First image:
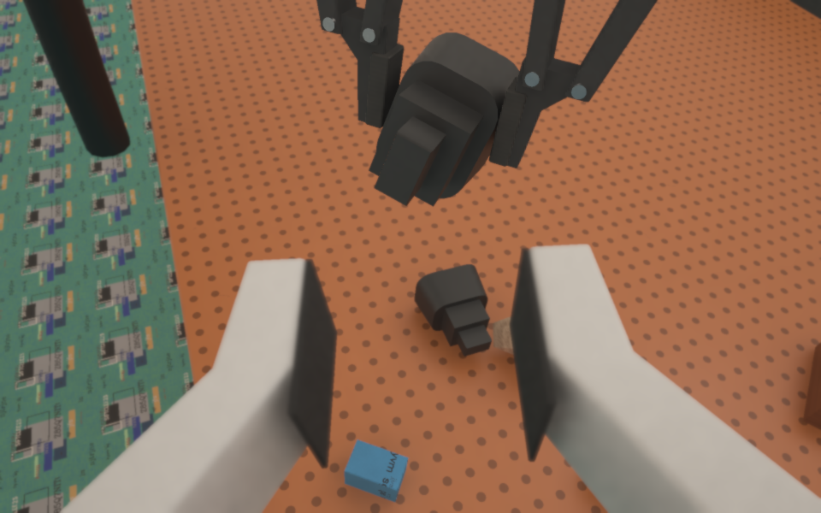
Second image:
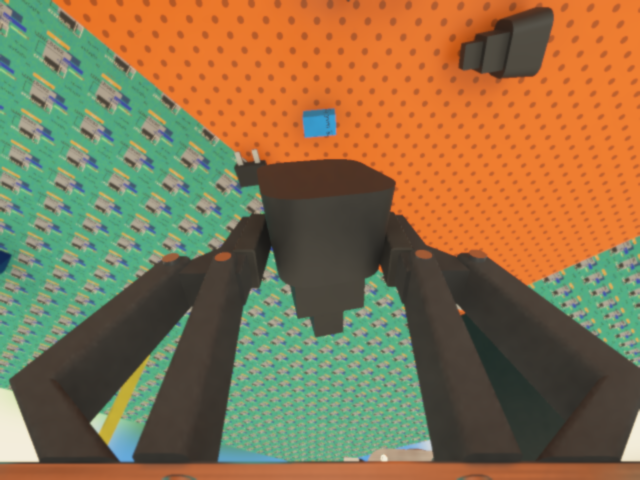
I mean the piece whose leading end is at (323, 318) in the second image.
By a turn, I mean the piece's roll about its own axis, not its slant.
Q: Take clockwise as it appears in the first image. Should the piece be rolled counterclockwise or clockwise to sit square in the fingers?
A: counterclockwise
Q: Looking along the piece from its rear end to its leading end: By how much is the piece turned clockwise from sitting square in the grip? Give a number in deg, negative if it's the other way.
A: -13
